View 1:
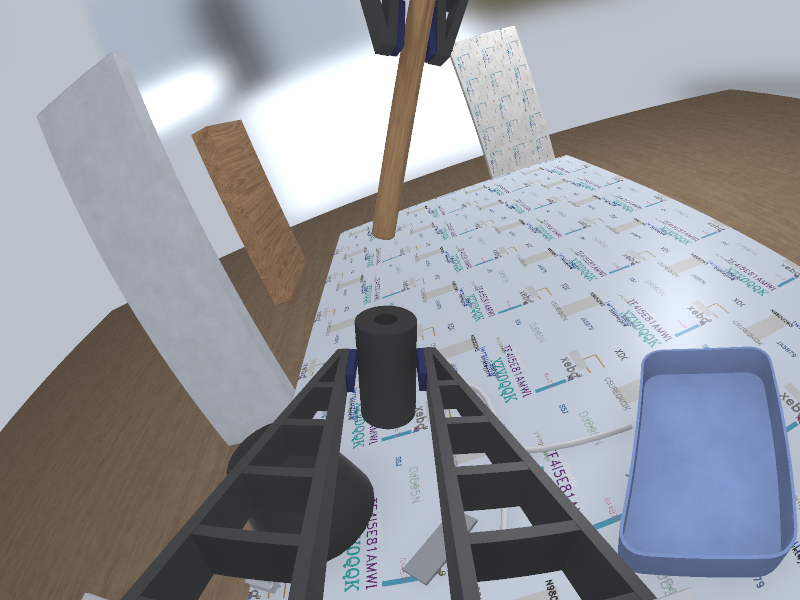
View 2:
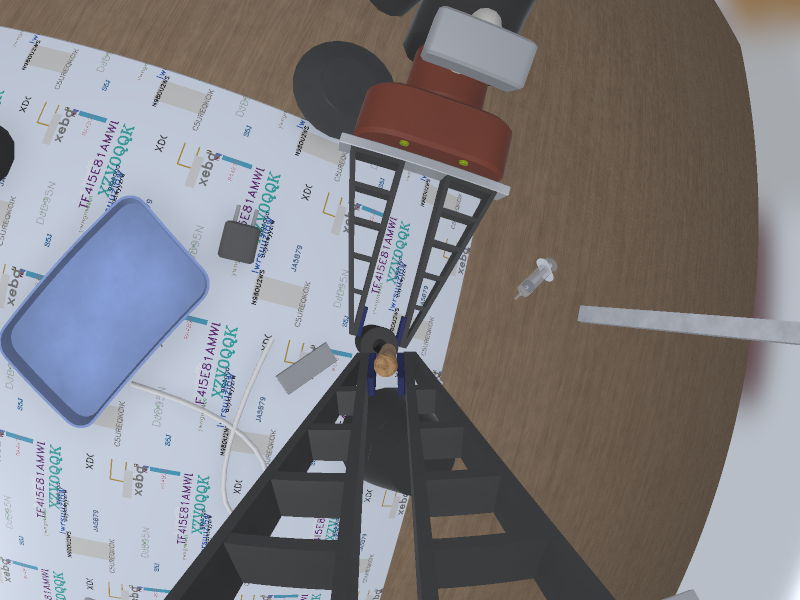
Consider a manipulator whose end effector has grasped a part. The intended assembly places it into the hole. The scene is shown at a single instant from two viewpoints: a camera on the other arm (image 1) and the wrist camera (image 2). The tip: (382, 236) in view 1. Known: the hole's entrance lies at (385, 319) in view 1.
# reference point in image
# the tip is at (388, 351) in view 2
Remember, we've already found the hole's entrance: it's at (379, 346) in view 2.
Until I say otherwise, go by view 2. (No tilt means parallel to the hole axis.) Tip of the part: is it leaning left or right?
Right.
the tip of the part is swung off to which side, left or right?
right
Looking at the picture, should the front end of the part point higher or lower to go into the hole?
higher
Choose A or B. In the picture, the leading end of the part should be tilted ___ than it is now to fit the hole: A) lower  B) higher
B
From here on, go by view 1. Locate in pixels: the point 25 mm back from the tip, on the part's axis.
(395, 155)
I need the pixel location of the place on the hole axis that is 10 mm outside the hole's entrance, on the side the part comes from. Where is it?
(384, 291)
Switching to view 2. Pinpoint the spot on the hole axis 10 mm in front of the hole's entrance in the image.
(382, 347)
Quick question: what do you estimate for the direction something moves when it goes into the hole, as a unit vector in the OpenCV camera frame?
[-0.18, 0.02, 0.98]
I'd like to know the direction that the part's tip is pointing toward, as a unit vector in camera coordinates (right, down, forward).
[-0.02, 0.06, 1.00]
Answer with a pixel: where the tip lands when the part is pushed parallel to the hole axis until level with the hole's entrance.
(380, 346)
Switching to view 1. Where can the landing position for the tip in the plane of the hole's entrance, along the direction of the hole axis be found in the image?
(384, 319)
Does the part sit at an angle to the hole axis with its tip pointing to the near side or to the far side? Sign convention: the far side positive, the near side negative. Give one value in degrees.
0
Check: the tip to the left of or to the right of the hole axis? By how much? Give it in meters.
0.0003 m left
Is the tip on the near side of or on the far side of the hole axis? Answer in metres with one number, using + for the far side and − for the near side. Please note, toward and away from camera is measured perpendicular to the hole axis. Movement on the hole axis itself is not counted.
-0.0001
